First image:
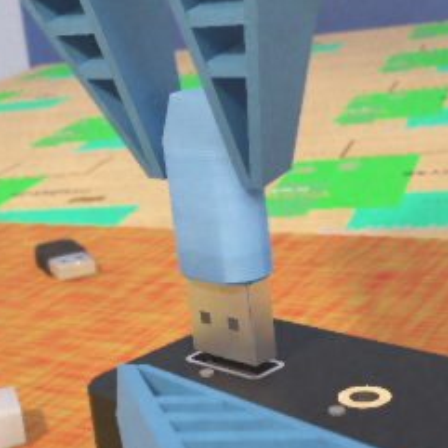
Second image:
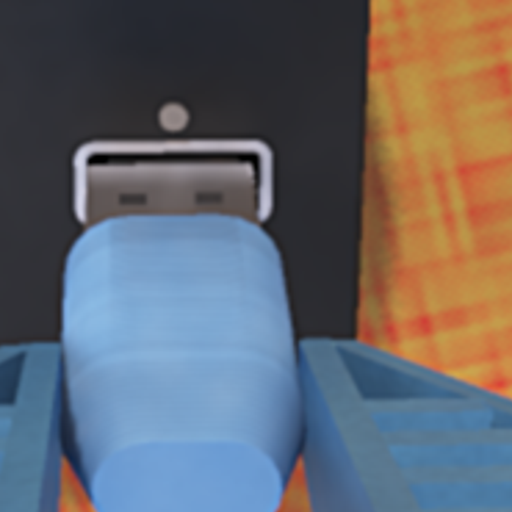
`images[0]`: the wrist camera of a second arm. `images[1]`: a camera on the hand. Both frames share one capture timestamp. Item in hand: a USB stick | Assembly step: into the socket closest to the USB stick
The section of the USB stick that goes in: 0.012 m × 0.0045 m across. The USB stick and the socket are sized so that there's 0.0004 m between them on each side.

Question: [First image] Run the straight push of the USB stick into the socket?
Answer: Yes. It's lined up and straight, so slide it straight in.
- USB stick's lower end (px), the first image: [234, 353]
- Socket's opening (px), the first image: [233, 361]
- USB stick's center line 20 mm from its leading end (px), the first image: [219, 218]
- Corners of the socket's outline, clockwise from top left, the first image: [188, 358], [214, 347], [280, 364], [255, 377]
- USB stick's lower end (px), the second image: [168, 191]
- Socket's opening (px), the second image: [173, 183]
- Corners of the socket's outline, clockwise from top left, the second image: [85, 152], [261, 150], [260, 214], [86, 217]
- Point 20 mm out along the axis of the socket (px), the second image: [182, 321]
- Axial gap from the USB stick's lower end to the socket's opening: 1 mm
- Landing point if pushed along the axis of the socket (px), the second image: [168, 183]
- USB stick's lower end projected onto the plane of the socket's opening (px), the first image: [235, 362]
